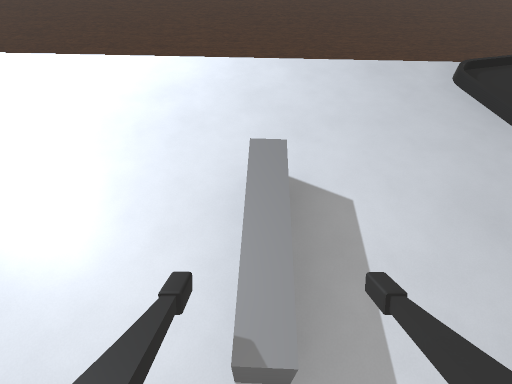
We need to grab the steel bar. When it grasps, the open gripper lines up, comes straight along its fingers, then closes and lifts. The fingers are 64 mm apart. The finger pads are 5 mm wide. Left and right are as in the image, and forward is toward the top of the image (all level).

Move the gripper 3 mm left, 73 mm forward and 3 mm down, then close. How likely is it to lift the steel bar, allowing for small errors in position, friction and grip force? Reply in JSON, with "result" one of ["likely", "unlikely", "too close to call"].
{"result": "unlikely"}

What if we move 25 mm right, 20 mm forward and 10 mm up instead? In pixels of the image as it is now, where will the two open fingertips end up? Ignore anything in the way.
[259, 221] and [421, 222]

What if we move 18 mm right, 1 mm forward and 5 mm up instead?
[239, 273] and [416, 273]

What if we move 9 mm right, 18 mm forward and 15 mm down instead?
[223, 258] and [365, 258]

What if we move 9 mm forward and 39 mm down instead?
[207, 299] and [337, 299]

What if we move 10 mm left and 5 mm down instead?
[168, 287] and [335, 287]

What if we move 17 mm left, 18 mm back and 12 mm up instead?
[122, 320] and [336, 320]
